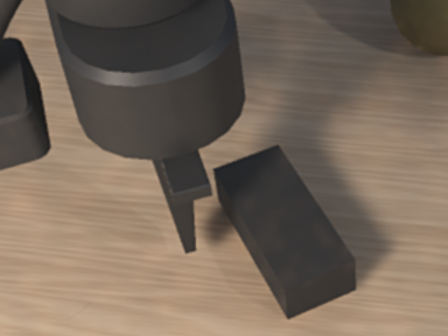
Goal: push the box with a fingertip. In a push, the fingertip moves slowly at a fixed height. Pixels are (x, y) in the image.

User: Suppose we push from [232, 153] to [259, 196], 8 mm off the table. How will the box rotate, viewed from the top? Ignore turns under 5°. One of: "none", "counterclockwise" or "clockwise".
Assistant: none
